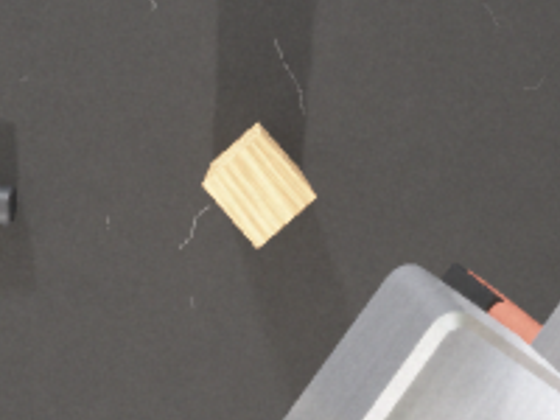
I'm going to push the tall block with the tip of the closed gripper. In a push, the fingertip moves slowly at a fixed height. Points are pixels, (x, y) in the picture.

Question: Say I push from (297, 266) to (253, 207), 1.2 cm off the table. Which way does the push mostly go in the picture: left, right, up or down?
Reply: up

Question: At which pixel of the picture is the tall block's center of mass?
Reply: (258, 177)

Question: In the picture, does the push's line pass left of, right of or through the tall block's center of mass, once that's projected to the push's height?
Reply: Left of it

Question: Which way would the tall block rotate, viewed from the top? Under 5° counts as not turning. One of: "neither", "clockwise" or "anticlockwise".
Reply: clockwise
